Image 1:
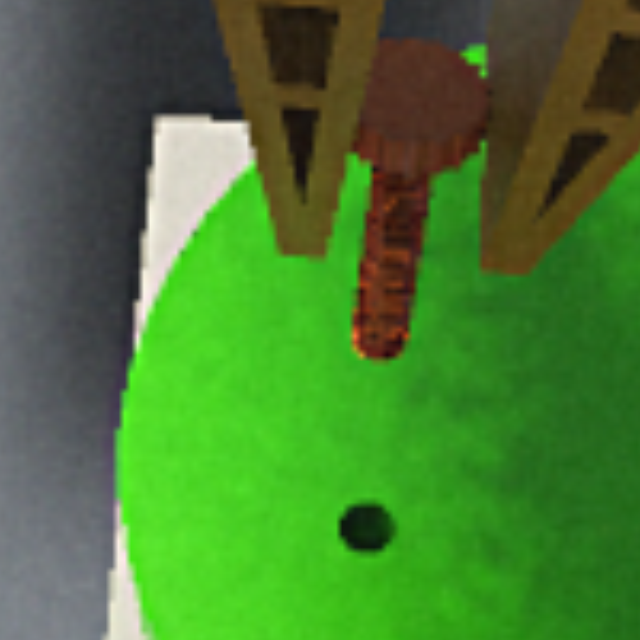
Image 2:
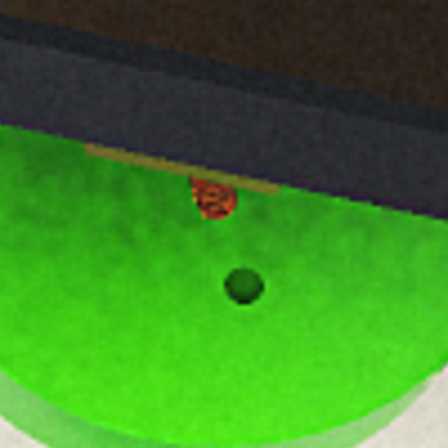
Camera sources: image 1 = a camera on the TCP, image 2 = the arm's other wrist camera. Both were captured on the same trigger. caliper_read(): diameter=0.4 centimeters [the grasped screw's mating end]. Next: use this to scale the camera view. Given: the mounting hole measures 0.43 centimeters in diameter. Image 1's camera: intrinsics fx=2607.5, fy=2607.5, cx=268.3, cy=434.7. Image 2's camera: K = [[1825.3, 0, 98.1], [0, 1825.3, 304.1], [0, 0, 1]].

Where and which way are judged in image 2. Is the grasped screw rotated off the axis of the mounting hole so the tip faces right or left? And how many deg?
Unclear from this view: somewhere between 9° right and 39° right. A closer look or another angle would help.
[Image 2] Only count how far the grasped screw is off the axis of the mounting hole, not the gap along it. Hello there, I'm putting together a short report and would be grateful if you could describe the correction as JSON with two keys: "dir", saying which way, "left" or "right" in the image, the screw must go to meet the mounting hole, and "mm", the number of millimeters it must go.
{"dir": "right", "mm": 5.3}
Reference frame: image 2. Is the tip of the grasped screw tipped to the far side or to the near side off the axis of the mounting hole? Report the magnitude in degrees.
Hard to tell from this view: somewhere between 23° to the near side and 6° to the far side. A closer look or another angle would help.
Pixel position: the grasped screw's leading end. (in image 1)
(379, 340)
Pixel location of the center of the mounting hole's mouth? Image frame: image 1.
(367, 527)
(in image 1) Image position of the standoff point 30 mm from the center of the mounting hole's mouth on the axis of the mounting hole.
(374, 353)
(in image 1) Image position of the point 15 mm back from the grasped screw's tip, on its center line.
(400, 183)
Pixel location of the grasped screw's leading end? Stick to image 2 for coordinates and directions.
(217, 202)
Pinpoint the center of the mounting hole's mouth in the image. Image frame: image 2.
(244, 285)
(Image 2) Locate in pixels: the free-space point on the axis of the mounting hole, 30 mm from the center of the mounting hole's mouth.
(284, 181)
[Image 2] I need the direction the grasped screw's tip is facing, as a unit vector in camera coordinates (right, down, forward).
[0.21, 0.42, 0.88]
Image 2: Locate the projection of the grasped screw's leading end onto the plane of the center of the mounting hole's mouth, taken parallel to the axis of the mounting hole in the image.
(196, 273)
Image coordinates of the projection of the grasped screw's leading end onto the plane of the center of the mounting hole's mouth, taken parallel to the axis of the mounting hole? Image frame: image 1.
(373, 462)
